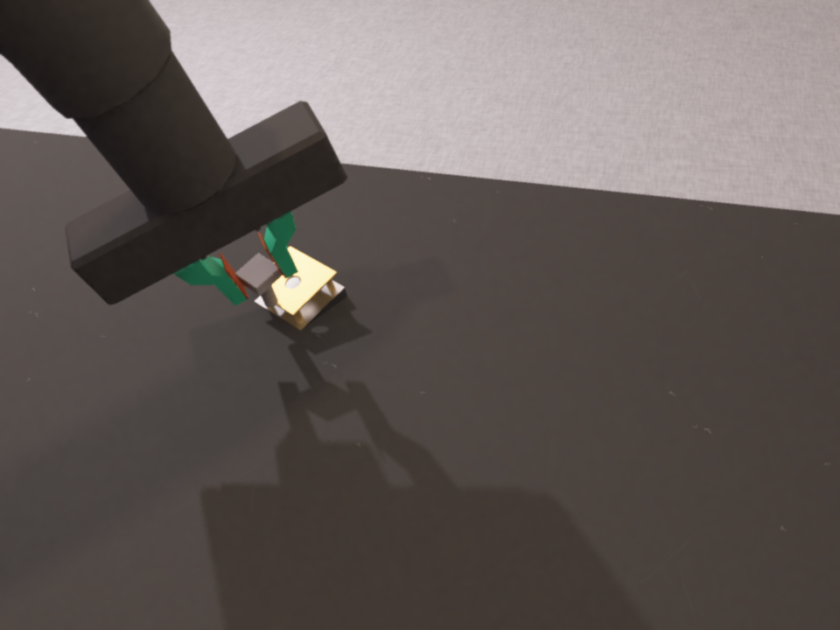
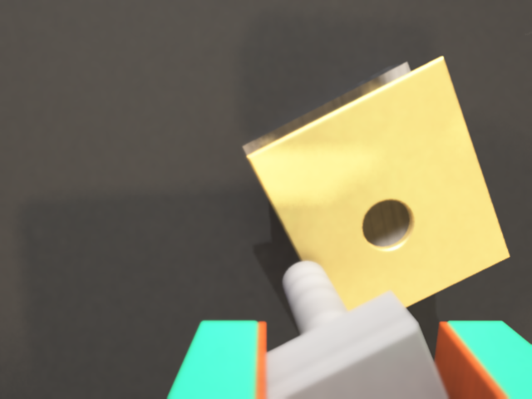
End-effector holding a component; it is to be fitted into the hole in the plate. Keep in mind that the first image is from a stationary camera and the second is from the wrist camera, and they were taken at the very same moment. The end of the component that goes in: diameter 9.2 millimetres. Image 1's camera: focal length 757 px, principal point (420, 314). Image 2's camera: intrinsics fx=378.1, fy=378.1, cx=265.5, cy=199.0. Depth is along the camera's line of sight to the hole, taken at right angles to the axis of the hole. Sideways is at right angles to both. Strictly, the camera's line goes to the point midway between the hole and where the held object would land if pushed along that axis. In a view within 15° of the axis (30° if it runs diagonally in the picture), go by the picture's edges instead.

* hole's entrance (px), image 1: (293, 282)
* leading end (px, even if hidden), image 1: (271, 302)
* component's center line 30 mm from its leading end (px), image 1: (258, 273)
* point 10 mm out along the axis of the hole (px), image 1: (288, 272)
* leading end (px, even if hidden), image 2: (303, 279)
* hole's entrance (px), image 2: (388, 225)
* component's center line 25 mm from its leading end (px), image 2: (346, 370)
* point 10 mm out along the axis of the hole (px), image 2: (409, 242)
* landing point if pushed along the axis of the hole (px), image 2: (302, 275)
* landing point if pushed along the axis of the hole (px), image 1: (272, 304)

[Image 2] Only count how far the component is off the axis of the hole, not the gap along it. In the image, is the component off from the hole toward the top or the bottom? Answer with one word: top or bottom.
bottom

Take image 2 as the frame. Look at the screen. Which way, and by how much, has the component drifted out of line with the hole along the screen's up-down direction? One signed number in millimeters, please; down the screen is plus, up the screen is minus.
+10.7 mm

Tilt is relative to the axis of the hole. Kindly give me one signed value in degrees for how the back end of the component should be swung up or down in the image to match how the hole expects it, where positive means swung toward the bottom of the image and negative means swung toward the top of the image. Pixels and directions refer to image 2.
-5°

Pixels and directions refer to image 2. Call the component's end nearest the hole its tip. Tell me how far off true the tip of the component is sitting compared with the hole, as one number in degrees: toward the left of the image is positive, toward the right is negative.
4°

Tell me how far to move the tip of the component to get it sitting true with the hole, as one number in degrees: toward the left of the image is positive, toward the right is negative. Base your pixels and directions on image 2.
-4°

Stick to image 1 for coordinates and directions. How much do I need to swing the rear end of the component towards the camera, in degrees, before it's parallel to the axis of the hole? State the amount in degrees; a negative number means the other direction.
-5

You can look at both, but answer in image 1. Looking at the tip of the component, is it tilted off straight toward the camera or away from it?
Away

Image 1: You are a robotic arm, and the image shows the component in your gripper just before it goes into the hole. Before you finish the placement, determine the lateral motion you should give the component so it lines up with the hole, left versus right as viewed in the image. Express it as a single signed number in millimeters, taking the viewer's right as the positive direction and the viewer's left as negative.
+18.5 mm
